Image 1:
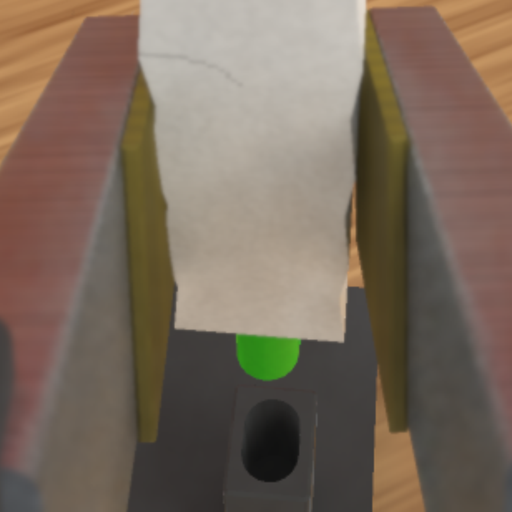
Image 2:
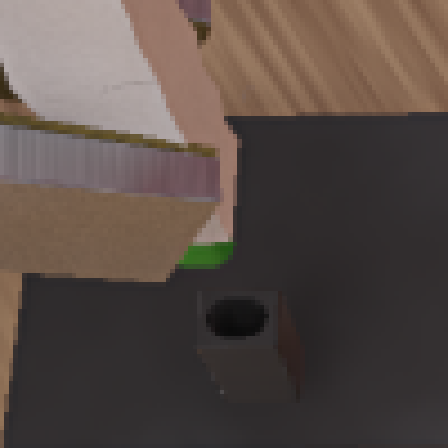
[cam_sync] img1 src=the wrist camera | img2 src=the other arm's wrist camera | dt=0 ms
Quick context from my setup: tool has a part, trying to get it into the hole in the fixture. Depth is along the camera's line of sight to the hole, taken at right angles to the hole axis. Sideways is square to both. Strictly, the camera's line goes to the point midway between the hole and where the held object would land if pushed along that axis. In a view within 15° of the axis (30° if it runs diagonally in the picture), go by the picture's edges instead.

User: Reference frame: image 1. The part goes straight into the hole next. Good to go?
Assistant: Yes. It's lined up and straight, so guide it straight in.

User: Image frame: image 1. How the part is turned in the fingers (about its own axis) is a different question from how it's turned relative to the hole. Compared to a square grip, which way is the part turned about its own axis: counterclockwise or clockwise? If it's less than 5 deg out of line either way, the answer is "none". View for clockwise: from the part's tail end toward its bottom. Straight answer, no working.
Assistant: Clockwise

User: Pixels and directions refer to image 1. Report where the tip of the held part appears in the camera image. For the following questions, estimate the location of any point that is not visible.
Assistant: [269, 338]

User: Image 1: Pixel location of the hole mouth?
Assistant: [271, 439]

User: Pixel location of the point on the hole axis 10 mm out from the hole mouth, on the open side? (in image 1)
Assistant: [270, 400]

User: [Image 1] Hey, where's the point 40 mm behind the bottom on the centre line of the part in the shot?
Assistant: [263, 86]

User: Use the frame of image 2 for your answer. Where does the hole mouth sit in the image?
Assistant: [236, 317]

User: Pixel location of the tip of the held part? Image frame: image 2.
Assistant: [202, 247]

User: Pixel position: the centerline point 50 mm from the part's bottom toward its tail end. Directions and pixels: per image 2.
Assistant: [97, 37]

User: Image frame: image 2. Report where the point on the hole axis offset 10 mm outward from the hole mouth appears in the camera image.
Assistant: [223, 289]

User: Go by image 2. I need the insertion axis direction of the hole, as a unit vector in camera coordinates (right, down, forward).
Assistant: [0.04, 0.38, 0.93]

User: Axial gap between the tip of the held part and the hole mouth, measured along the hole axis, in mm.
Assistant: 23.7 mm

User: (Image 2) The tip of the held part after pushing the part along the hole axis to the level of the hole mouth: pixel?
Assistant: [236, 317]

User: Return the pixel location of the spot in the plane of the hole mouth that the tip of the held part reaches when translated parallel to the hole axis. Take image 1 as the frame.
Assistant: [271, 439]
